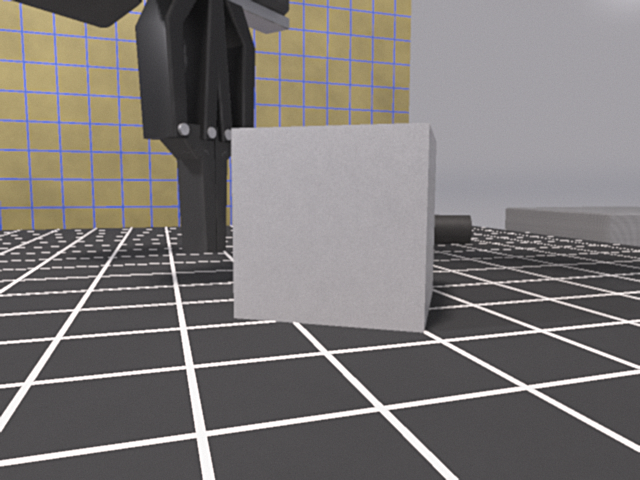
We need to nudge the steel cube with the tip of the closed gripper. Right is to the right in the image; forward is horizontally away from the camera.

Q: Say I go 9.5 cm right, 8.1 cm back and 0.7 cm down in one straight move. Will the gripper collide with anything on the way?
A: Yes.
